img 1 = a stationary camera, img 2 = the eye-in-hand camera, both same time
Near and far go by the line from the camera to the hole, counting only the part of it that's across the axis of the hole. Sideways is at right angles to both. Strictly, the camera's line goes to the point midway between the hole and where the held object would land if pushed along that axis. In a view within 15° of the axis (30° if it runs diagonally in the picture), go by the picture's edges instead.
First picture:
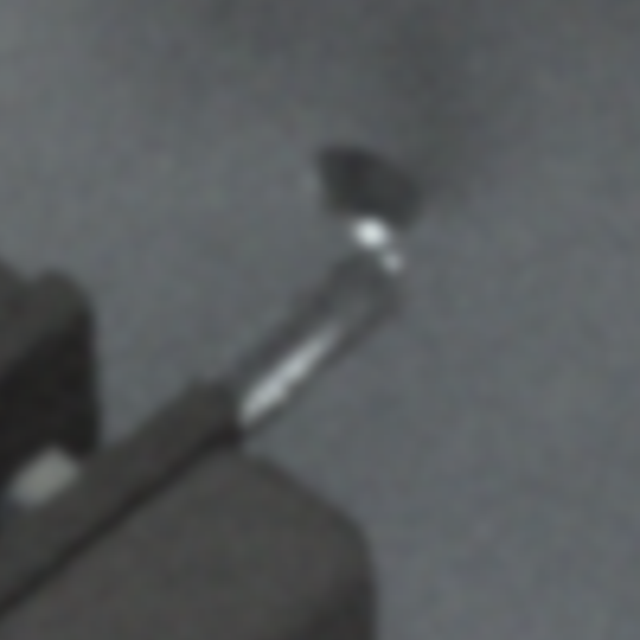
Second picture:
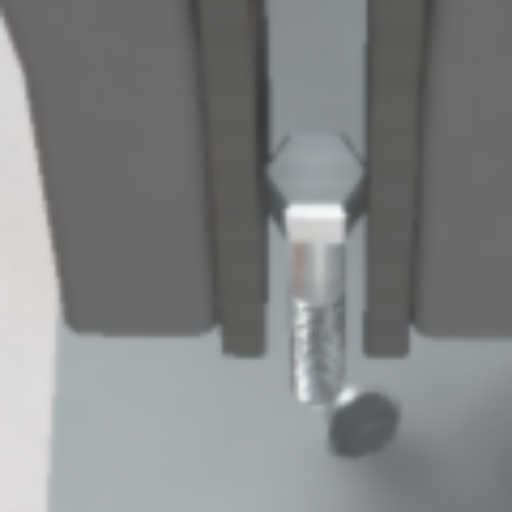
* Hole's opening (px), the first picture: x=367, y=194
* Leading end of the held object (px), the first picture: x=386, y=277
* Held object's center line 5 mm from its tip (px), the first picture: x=283, y=359
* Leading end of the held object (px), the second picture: x=317, y=385
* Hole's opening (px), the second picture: x=360, y=421
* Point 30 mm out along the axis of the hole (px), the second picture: x=121, y=19
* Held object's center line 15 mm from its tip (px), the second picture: x=315, y=192
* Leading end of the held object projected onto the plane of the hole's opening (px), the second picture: x=332, y=410
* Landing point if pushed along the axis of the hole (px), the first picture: x=413, y=230
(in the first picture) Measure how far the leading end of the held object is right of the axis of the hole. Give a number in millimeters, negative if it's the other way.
+1.9
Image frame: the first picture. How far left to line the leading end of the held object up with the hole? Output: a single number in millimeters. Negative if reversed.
+1.9
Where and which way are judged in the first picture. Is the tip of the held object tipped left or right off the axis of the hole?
Right
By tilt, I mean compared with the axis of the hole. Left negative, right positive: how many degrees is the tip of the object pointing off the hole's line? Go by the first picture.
19.7°
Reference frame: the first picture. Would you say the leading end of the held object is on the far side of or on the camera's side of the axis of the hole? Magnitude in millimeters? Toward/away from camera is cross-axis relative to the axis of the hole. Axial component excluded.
Far side, 0.5 mm
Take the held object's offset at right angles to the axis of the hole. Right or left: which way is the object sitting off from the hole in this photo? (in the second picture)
left
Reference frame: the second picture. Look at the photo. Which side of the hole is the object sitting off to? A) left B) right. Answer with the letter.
A
